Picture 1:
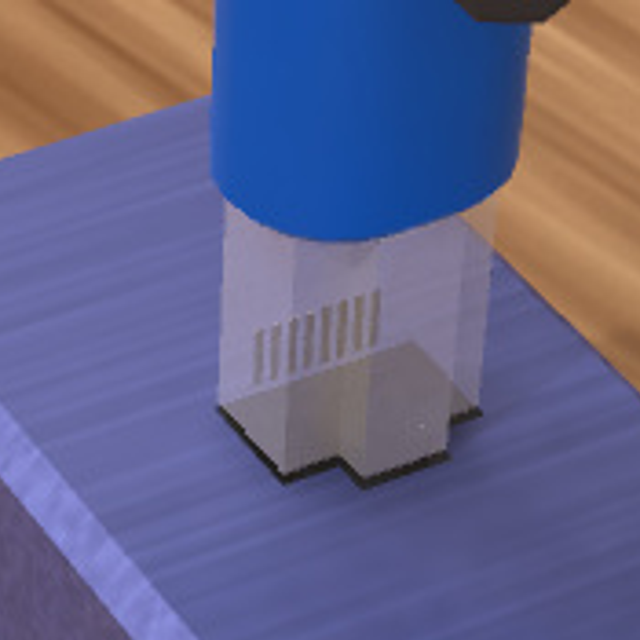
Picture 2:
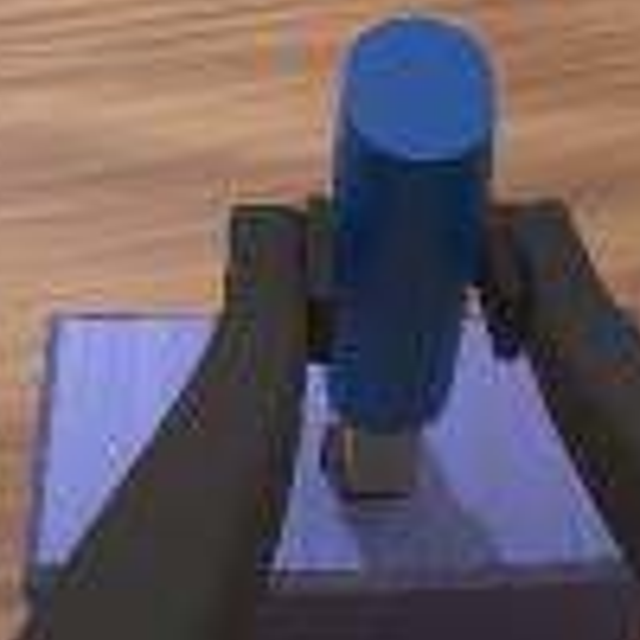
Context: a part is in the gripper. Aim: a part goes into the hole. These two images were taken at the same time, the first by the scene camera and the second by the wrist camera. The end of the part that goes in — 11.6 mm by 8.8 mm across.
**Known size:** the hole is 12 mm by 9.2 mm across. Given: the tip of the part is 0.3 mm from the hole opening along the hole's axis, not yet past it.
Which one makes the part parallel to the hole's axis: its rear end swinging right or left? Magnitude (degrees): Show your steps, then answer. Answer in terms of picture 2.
Lower end at (376, 443)
50 mm back along its center line: (415, 126)
If it were straight, that would be at (413, 126)
The difference has a component of 2.0 px right
At about 13.16 px/mm, that's 2.0 / 13.16 = 0.2 mm
Its rear end leans asin(0.2 / 50) = 0° that way
Final answer: 0°
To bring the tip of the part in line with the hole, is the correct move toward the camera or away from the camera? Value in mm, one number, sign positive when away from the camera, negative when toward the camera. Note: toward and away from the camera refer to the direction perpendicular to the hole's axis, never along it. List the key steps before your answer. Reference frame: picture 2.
Picture 2: lower end at (376, 443), hole at (376, 446)
Picture 1: lower end at (347, 407), hole at (349, 411)
Let g be the gap along the axis, d the offset away from picture 2's camera, and s the offset to the right in picture 2
s ≈ 0.0 mm
In picture 2 it looks 0.3 mm out along the axis: 0.48 g + 0.88 d = 0.3
In picture 1 it looks 0.2 mm out along the axis: 0.78 g - 0.27 d + 0.57 s = 0.2
Solving: g = 0.3 mm, d = 0.2 mm
Final answer: -0.2
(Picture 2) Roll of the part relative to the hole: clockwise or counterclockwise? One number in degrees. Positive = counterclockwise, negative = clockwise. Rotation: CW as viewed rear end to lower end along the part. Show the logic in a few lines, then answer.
Across its lower end, its midline runs from (333, 443) to (420, 442)
Matched to the hole, that would run from (333, 443) to (420, 442)
So it's rolled about 0°
Final answer: 0
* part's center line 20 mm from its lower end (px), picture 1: (369, 78)
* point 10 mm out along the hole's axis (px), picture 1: (360, 253)
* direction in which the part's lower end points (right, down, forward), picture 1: [-0.01, 0.71, 0.71]
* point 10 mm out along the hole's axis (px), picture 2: (382, 397)
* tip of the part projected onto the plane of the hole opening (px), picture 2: (376, 444)
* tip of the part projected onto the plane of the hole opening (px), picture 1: (347, 412)
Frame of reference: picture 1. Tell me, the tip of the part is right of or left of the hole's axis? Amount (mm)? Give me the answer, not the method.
left, 0.1 mm
